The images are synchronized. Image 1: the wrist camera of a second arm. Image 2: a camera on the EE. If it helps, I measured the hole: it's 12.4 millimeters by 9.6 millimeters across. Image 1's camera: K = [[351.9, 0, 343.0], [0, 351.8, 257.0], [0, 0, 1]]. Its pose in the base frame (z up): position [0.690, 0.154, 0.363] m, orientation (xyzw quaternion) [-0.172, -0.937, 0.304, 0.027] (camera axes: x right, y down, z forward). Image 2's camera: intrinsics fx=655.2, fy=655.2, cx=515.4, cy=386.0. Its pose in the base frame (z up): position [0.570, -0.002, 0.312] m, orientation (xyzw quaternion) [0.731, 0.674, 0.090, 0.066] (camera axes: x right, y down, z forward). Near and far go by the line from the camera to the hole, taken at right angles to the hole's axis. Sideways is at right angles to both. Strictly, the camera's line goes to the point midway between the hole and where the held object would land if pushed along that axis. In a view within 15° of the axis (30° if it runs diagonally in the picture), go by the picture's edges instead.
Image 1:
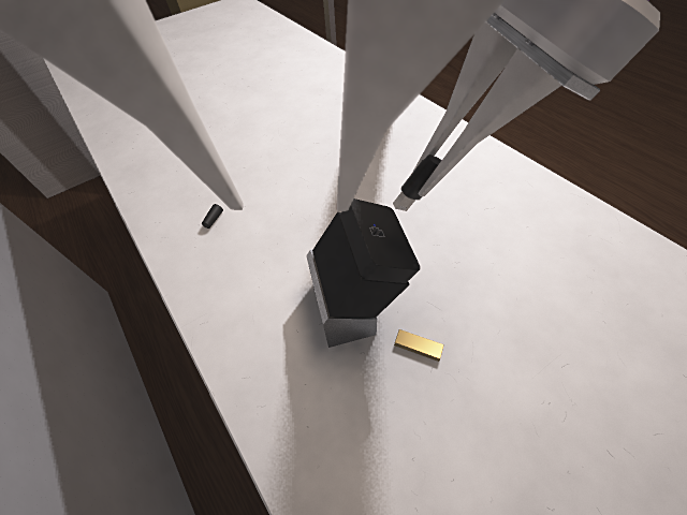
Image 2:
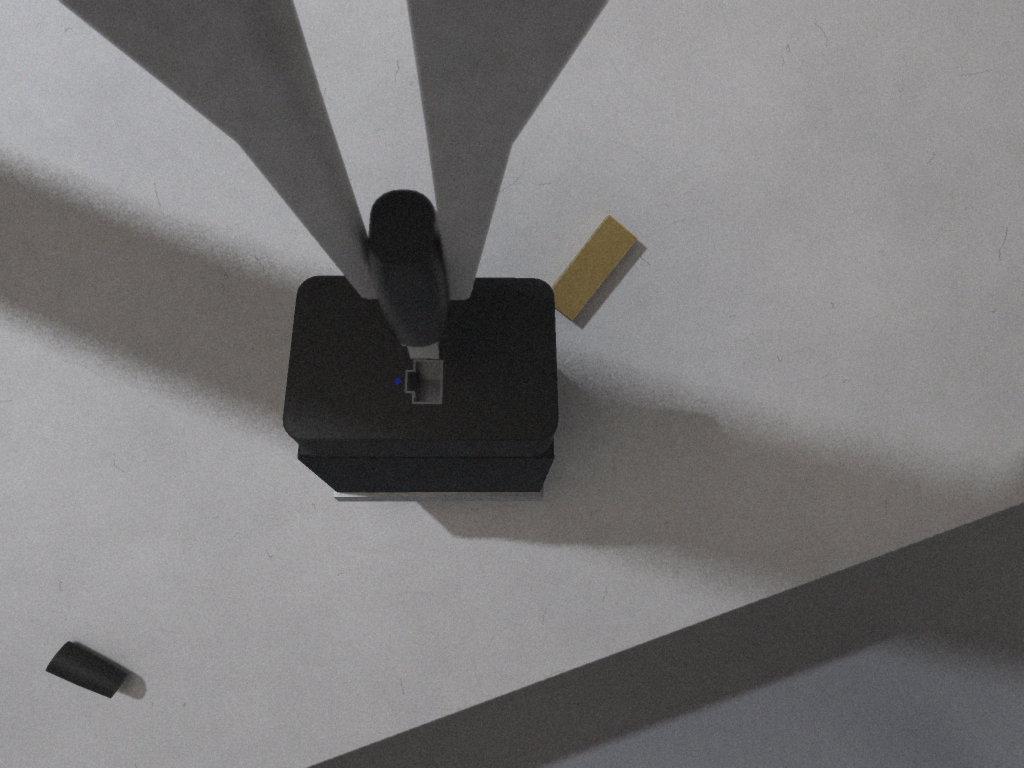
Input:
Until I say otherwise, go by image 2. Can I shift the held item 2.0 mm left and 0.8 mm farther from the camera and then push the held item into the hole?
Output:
Yes. It's already straight, so go ahead.
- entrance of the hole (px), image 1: (377, 232)
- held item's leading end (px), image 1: (399, 207)
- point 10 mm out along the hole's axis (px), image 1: (383, 224)
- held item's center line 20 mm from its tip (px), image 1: (414, 189)
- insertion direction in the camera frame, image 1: [-0.47, 0.61, 0.64]
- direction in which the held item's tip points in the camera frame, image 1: [-0.47, 0.61, 0.64]
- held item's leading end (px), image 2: (425, 336)
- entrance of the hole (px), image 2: (427, 381)
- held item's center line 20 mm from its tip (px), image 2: (417, 299)
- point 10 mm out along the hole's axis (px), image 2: (424, 369)
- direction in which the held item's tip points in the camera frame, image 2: [-0.04, 0.33, 0.94]
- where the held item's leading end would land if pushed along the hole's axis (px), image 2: (435, 382)
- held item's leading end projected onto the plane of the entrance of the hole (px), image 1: (377, 234)
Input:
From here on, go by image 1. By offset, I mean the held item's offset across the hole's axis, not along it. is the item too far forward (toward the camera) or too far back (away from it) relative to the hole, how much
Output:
too far forward, 1.8 mm
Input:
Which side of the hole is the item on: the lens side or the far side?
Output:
the lens side
